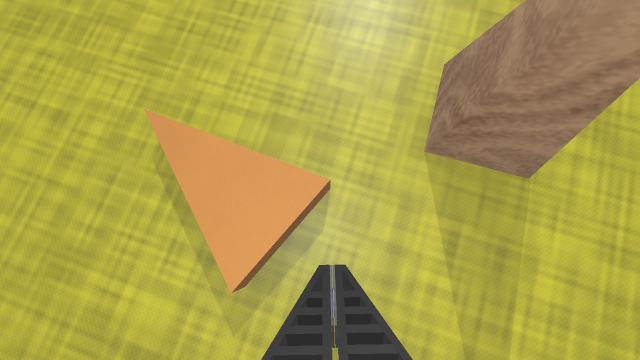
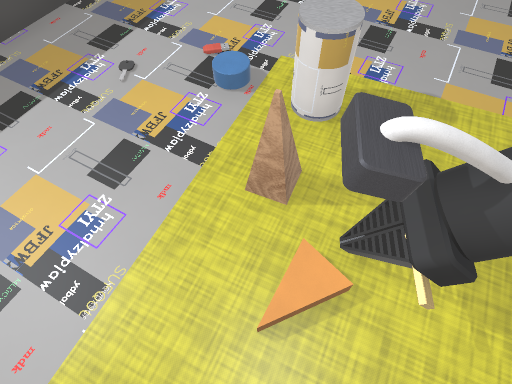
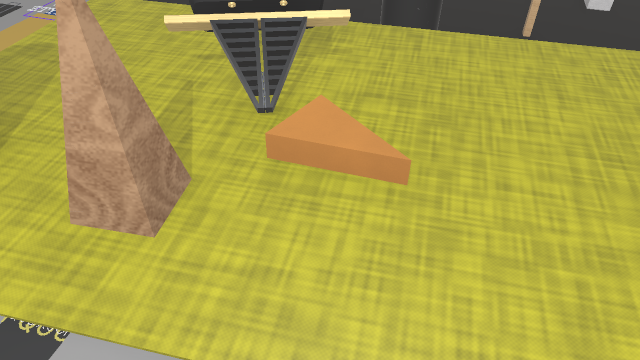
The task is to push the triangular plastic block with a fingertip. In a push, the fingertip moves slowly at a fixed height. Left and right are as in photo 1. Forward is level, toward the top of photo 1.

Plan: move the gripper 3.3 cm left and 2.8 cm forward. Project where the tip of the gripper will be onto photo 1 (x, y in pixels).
(255, 208)

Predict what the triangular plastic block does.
It slides along with almost no turn.

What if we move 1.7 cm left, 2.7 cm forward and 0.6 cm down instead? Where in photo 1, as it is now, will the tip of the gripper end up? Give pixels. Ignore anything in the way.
(293, 213)

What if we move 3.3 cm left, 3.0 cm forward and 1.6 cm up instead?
(245, 198)
